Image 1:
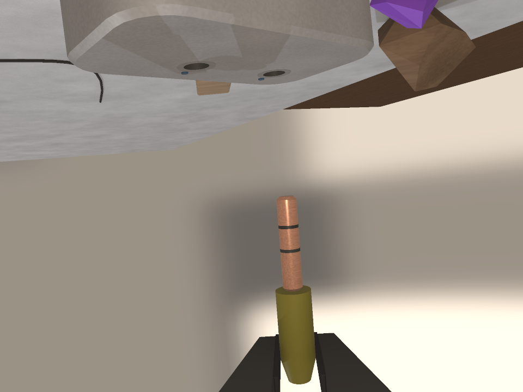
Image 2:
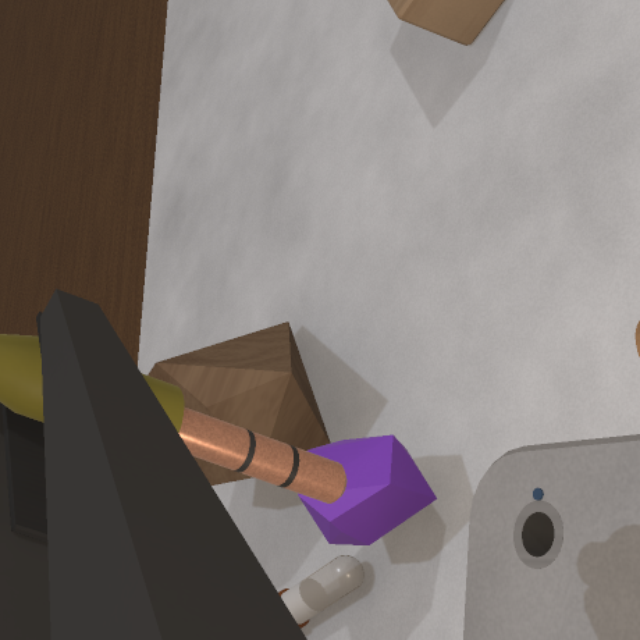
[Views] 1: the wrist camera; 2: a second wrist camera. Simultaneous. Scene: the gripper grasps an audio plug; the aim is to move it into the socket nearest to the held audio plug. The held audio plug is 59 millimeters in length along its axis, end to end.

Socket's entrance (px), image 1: [274, 73]
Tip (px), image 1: [286, 196]
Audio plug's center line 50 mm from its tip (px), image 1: [297, 350]
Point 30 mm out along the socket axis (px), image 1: [284, 167]
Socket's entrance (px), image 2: [537, 534]
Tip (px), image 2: [337, 484]
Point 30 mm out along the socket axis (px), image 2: [379, 486]
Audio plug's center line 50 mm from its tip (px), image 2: [42, 379]
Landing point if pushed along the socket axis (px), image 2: [550, 548]
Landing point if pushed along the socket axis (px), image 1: [272, 71]
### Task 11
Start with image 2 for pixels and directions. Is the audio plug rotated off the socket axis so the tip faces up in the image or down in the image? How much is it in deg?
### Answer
Down, 3°
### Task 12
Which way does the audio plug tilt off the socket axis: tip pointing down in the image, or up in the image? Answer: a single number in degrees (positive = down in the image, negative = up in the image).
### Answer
3
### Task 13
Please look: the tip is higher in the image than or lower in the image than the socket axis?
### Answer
Lower
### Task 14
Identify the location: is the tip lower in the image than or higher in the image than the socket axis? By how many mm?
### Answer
Lower, 2 mm
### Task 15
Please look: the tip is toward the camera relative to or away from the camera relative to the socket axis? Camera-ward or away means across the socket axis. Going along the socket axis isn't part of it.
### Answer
Toward
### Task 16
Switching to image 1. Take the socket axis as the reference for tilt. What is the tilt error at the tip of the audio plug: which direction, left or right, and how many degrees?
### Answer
Right, 2°
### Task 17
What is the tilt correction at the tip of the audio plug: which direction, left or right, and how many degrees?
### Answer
Left, 2°
